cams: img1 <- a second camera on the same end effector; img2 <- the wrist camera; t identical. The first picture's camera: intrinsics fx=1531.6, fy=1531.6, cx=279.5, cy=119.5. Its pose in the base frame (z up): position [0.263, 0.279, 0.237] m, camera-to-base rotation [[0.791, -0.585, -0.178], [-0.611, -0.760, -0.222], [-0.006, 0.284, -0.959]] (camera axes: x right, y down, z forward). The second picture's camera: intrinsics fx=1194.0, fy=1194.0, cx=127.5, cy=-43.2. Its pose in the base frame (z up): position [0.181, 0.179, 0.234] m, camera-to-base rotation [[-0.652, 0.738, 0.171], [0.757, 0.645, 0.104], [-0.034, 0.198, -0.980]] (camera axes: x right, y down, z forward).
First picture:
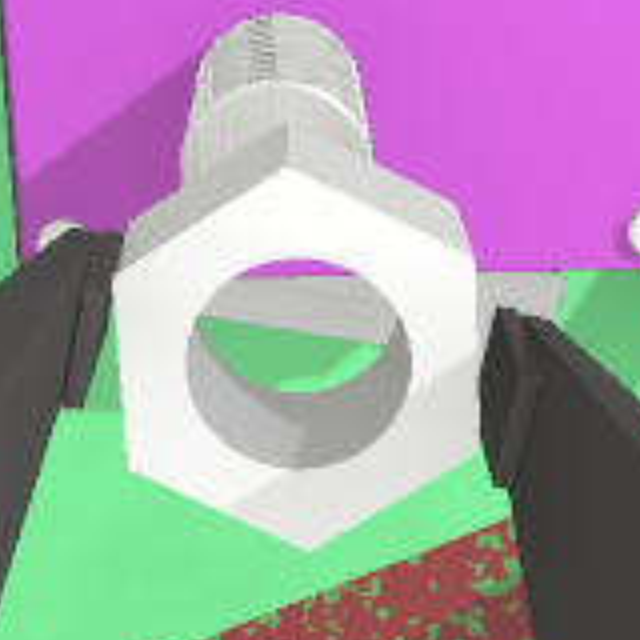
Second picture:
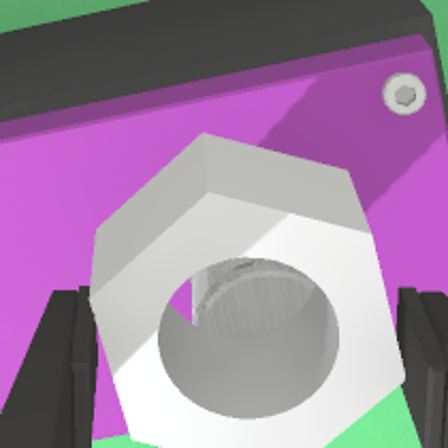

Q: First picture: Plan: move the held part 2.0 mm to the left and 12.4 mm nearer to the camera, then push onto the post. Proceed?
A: Not yet. Swing the held part's rear end 3° further from the camera, pivoting on its leading end. Then make that move, and guide it straight on.
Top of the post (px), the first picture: [278, 174]
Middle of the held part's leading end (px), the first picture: [297, 299]
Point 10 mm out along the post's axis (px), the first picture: [277, 208]
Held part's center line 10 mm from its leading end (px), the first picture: [298, 336]
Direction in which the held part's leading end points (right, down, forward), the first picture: [0.01, -0.24, 0.97]
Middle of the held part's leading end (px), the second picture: [238, 264]
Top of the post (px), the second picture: [270, 341]
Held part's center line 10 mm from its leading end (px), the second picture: [244, 306]
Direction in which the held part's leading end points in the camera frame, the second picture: [0.02, -0.24, 0.97]
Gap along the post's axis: 2.4 mm
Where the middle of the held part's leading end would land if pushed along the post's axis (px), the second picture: [237, 256]
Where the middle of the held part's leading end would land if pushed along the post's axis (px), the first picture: [297, 289]
